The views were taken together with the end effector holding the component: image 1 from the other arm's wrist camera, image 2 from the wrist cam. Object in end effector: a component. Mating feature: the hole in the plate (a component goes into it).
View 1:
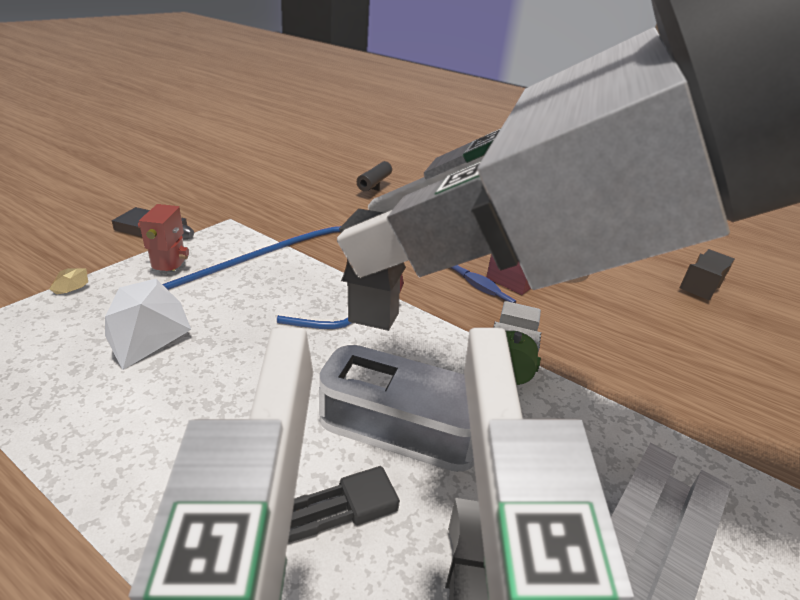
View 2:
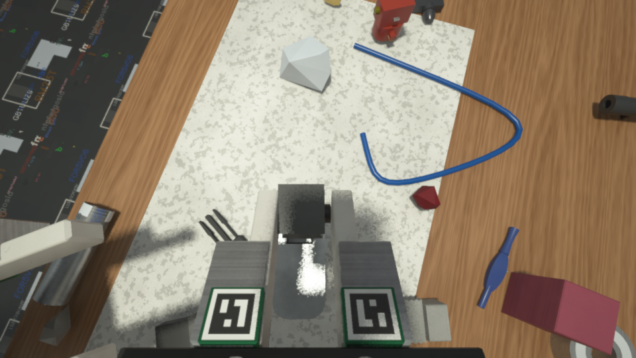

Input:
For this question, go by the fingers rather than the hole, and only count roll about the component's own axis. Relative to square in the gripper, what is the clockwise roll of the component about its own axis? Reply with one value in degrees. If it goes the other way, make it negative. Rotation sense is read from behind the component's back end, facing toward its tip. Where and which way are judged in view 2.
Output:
0
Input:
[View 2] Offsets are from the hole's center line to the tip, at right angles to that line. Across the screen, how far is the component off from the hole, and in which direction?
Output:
3.5 mm to the right
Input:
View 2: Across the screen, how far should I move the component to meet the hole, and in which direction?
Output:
3.5 mm to the left
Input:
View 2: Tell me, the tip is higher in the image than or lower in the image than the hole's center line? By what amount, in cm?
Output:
0.04 cm higher
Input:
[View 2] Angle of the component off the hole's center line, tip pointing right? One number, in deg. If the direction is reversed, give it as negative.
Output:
0
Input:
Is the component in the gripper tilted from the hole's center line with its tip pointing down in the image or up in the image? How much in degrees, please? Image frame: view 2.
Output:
3 deg down
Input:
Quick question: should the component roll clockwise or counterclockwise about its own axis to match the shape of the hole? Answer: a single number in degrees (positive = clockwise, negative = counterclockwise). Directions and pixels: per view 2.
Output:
0
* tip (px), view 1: x=373, y=318
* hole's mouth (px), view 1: x=368, y=372
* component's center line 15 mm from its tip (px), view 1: x=374, y=290
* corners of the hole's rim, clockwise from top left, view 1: x=353, y=356, x=395, y=368, x=384, y=389, x=340, y=376
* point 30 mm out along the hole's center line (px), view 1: x=372, y=322
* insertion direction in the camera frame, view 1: [-0.09, 0.82, 0.56]
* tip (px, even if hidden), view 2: x=303, y=222
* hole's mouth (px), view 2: x=299, y=225
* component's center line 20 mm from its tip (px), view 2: x=302, y=217
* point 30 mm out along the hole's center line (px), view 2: x=297, y=222
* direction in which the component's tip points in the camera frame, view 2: [0.00, 0.28, 0.96]
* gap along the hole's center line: 2.93 cm
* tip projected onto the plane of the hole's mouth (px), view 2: x=304, y=225
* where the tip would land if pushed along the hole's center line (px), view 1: x=370, y=367
